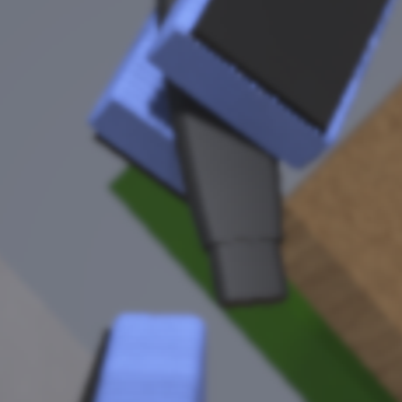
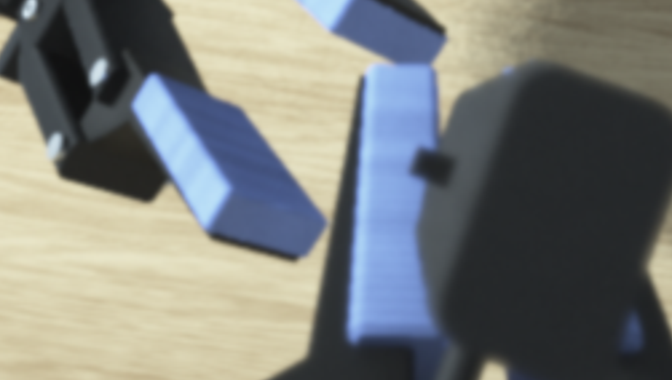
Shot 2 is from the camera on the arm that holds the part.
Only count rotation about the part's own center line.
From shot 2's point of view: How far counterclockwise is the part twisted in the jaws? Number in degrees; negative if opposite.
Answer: -18
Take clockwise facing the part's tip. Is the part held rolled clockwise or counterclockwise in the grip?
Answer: Counterclockwise
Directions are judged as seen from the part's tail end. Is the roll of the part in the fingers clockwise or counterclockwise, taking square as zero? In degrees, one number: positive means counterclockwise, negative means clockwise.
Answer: -18
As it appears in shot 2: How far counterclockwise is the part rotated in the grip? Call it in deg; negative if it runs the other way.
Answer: -18
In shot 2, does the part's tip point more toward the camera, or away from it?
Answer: Away
